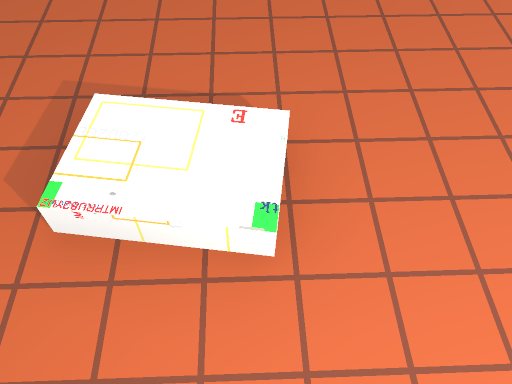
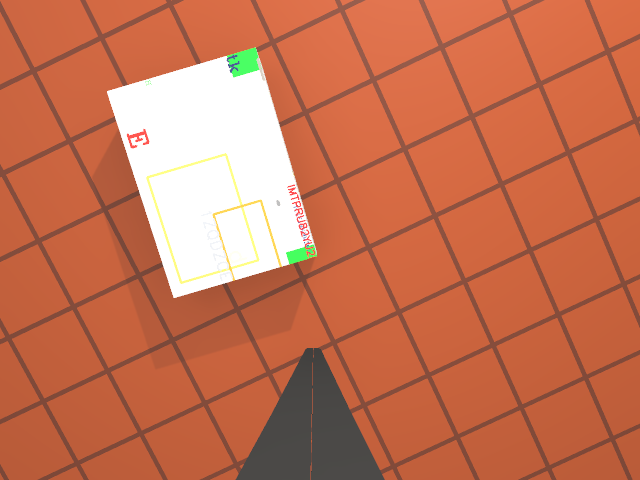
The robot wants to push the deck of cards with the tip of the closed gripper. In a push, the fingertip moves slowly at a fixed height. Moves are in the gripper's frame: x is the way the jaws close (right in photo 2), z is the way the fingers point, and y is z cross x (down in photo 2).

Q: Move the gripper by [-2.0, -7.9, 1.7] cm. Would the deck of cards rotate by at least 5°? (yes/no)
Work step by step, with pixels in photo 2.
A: The push goes from [313, 350] to [276, 191].
In photo 2, it goes mostly up.
The center of mass is at [219, 178].
The push's line passes right of the center of mass.
Pushing up, right of the center of mass, turns it counterclockwise.
Answer: yes

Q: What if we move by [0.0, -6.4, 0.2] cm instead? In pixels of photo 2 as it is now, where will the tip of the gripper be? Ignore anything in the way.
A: [315, 228]

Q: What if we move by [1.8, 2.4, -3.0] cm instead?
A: [352, 438]
